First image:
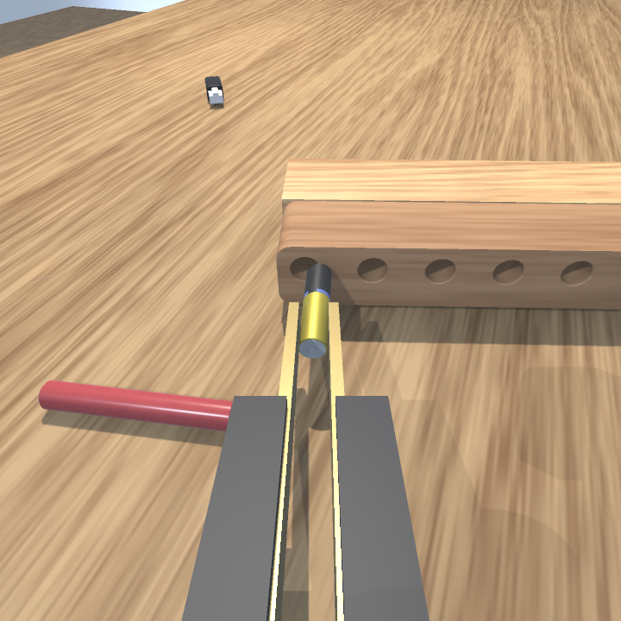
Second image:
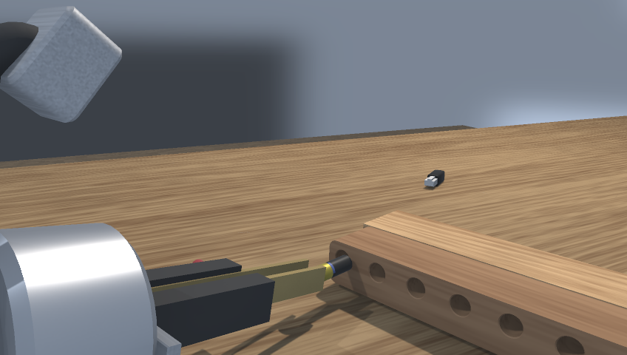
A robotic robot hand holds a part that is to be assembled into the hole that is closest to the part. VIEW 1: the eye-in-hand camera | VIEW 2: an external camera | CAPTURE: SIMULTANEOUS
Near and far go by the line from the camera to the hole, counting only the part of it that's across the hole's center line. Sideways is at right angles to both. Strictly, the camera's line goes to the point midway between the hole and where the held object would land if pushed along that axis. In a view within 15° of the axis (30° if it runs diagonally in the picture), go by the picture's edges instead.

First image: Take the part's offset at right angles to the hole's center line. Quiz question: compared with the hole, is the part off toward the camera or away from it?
Toward it

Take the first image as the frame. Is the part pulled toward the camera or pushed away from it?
pulled

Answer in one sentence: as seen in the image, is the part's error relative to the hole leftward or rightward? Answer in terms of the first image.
Its error is rightward.

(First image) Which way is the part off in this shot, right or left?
It's off to the right.

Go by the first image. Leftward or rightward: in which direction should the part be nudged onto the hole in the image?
Leftward

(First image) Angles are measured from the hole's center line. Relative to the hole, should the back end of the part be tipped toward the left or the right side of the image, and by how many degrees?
Toward the right side, 2 degrees

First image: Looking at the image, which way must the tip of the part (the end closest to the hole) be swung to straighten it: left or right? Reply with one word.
left
